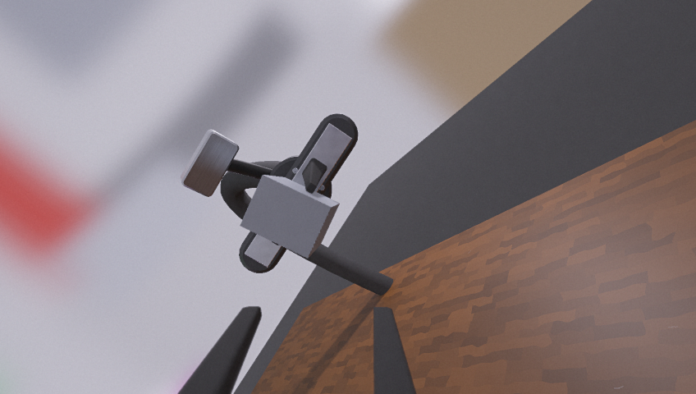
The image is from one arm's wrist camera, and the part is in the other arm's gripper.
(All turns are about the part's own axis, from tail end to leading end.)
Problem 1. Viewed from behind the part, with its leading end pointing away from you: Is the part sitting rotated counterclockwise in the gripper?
no
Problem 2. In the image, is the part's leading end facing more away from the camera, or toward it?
toward
